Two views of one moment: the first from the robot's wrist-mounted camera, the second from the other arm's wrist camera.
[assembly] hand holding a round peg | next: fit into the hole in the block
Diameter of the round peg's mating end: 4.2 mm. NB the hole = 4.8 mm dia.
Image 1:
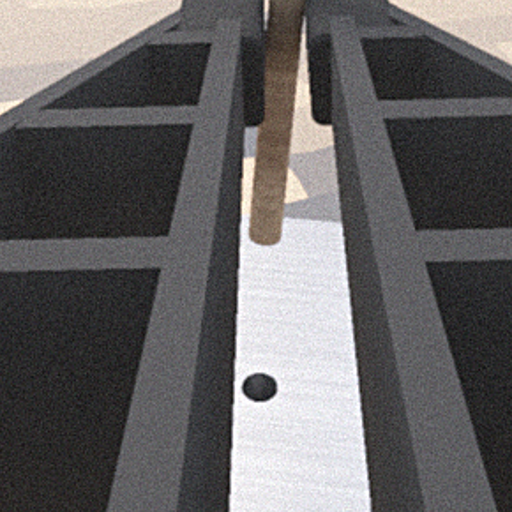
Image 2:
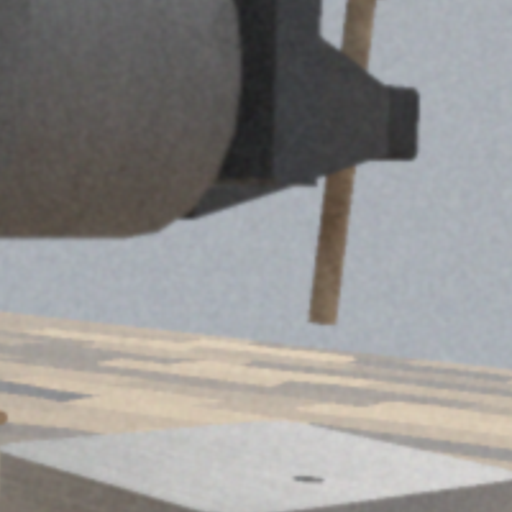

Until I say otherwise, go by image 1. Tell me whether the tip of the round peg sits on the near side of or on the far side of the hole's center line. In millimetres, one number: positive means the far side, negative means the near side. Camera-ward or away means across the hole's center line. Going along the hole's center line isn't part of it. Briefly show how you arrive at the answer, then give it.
Image 1: bottom at (264, 235), hole at (259, 387)
Image 2: bottom at (322, 322), hole at (308, 479)
Let g be the gap along the axis, d the offset away from image 1's camera, and s the offset to the right in image 1
s ≈ 0.3 mm
In image 1 it looks 16.3 mm out along the axis: 0.7 g + 0.71 d = 16.3
In image 2 it looks 22.4 mm out along the axis: 0.98 g + 0.15 d - 0.12 s = 22.4
Solving: g = 22.8 mm, d = 0.5 mm
So: 0.5

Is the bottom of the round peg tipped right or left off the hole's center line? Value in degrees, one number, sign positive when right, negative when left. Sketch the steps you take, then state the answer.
Bottom at (264, 235)
20 mm back along its center line: (278, 88)
If it were straight, that would be at (267, 88)
The difference has a component of 11.2 px right
At about 8.59 px/mm, that's 11.2 / 8.59 = 1.3 mm
Its back end leans asin(1.3 / 20) = 4° that way, so its bottom points left
So: -4

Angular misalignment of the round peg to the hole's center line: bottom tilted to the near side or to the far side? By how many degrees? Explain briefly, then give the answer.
If it were straight, the round peg would be seen about 53° from end-on
It's seen about 53° from end-on
Its back end leans 53 - 53 = 0°
So: 0°

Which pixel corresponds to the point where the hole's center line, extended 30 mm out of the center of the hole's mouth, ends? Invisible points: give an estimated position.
(263, 186)

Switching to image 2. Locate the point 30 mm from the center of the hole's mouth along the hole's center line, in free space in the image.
(322, 272)

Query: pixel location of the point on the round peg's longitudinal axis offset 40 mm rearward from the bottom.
(356, 41)

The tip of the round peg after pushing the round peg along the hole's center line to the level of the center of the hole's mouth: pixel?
(311, 479)

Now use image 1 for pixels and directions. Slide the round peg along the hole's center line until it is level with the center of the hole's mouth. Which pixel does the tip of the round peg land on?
(261, 384)

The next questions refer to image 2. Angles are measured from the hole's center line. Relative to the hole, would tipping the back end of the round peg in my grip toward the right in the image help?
No
